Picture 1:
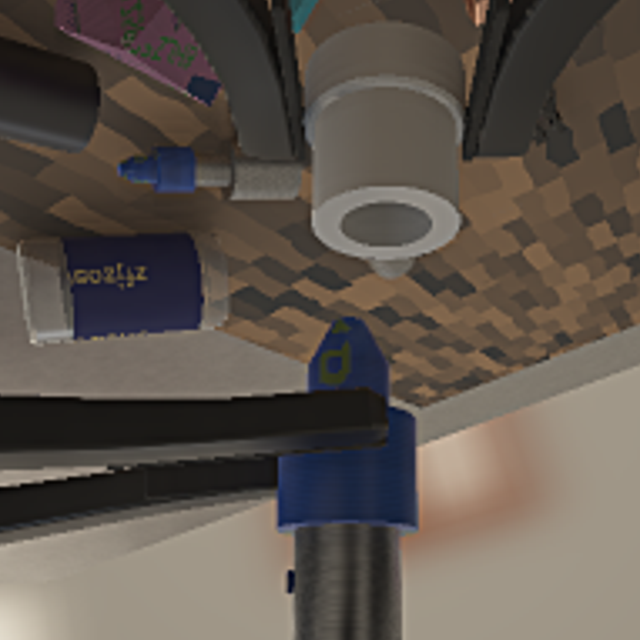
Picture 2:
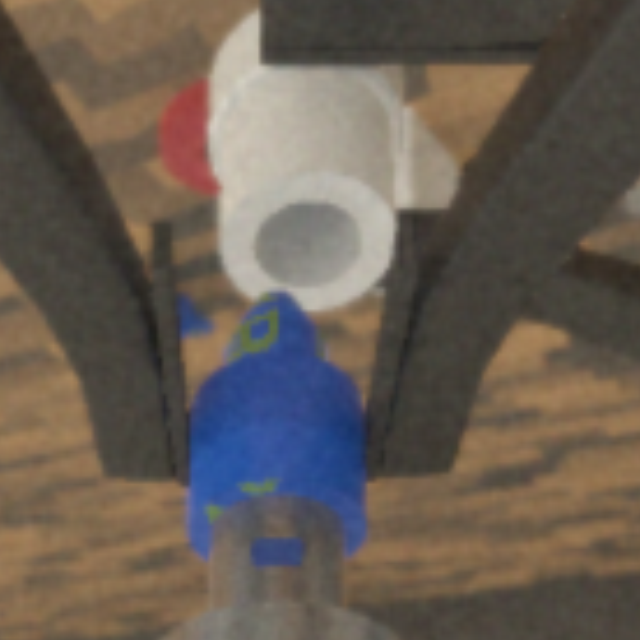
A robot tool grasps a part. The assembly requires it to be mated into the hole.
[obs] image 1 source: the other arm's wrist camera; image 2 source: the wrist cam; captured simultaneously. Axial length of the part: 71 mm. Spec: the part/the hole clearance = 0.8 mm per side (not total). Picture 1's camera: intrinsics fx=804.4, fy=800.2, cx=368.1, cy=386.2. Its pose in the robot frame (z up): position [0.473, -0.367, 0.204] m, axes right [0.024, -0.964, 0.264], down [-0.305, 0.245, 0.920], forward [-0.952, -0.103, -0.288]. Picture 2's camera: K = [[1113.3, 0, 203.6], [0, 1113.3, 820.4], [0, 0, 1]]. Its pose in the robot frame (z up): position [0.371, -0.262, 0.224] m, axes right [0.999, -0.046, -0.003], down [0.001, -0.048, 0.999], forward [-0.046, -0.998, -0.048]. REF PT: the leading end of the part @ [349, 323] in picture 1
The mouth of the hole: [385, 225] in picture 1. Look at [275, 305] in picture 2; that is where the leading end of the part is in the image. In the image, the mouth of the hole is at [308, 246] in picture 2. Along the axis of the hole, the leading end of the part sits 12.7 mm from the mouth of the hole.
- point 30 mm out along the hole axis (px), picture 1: [387, 441]
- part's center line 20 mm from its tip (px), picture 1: [347, 469]
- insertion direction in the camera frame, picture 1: [0.00, -0.95, 0.30]
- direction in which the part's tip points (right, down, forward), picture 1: [0.00, -0.95, 0.30]
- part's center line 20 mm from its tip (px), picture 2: [276, 466]
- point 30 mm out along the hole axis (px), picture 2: [311, 471]
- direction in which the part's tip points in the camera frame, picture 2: [0.02, -0.95, 0.31]
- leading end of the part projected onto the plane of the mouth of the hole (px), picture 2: [275, 211]
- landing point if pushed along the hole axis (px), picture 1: [349, 239]
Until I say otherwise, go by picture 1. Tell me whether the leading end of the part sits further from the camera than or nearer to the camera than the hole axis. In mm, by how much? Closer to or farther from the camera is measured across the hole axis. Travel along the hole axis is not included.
3.7 mm further
